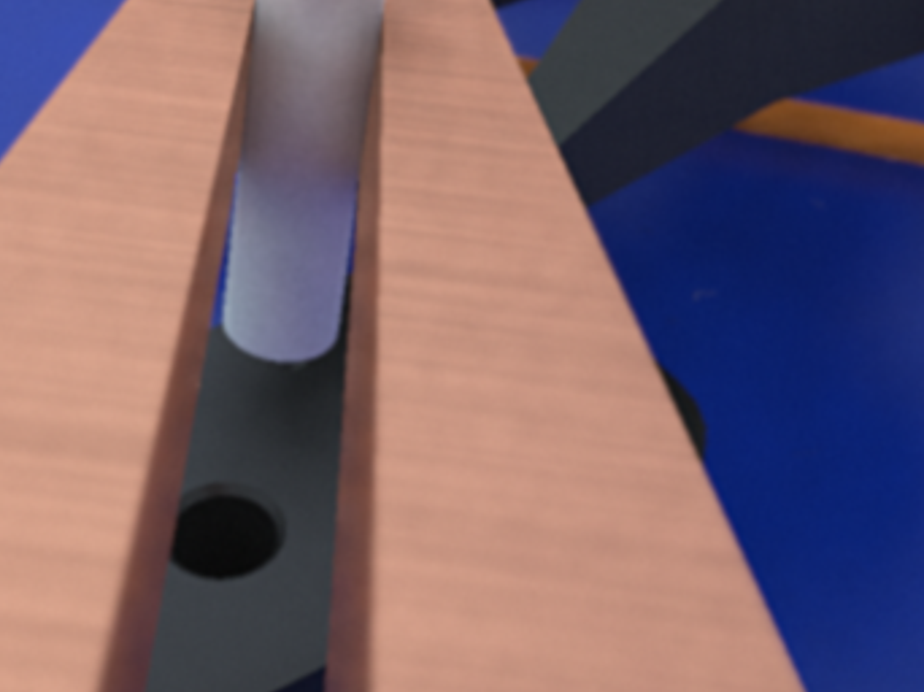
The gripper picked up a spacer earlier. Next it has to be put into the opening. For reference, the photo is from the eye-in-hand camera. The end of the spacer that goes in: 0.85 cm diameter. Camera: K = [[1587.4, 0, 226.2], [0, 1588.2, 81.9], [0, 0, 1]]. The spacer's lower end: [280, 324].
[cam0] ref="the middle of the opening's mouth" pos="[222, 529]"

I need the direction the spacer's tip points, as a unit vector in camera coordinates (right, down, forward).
[-0.08, 0.88, 0.48]

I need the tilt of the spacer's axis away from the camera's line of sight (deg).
53°

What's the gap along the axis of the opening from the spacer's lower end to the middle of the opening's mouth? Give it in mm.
26.0 mm

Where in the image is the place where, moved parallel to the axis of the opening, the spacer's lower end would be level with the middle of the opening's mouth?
[291, 564]

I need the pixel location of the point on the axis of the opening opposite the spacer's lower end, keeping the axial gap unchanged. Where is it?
[204, 293]

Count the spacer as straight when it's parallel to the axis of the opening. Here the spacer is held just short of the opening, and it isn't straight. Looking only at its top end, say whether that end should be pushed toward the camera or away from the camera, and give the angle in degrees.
Toward the camera, 3°

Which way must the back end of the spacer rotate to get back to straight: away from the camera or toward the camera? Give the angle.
Toward the camera, 3°

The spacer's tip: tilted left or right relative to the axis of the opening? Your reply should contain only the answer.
Left

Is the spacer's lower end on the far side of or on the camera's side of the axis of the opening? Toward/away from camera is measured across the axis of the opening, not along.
Camera's side

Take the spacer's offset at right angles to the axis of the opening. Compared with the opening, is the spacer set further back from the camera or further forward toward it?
Further forward
